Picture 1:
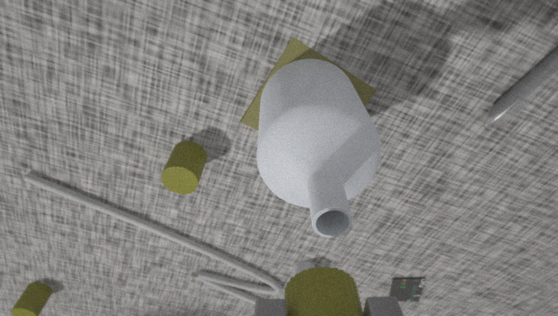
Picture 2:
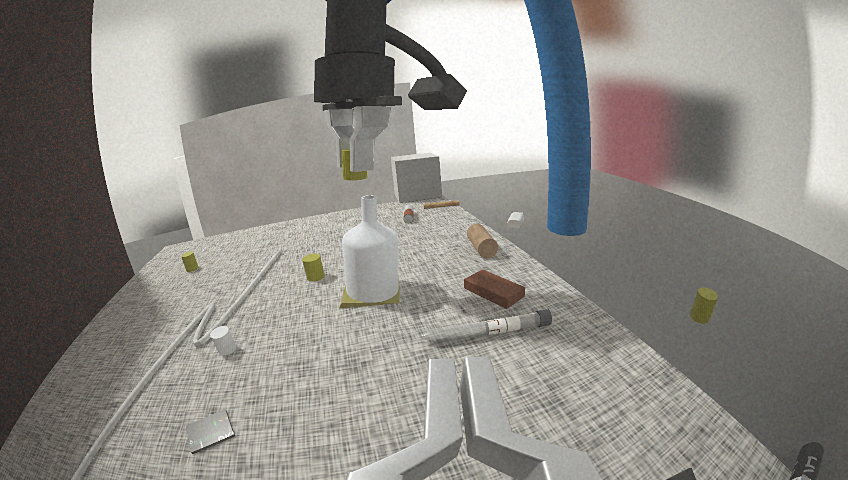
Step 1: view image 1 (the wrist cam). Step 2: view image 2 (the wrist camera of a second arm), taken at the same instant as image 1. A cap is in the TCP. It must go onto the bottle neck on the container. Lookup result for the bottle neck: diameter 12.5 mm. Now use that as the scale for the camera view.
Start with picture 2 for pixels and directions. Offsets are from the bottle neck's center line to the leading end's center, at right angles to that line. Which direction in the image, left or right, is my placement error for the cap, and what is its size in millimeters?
Left, 10.9 mm
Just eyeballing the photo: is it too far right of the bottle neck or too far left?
It's too far left.
